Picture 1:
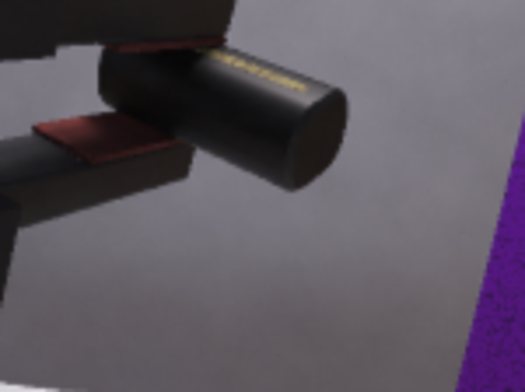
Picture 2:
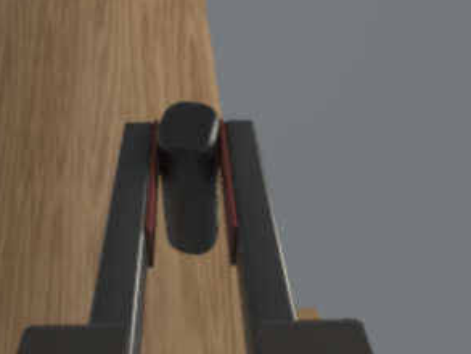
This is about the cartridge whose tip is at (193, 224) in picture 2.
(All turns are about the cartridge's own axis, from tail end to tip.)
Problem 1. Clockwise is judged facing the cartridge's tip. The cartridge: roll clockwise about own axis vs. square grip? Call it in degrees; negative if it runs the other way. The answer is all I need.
-15
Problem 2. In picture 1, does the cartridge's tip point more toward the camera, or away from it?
Toward
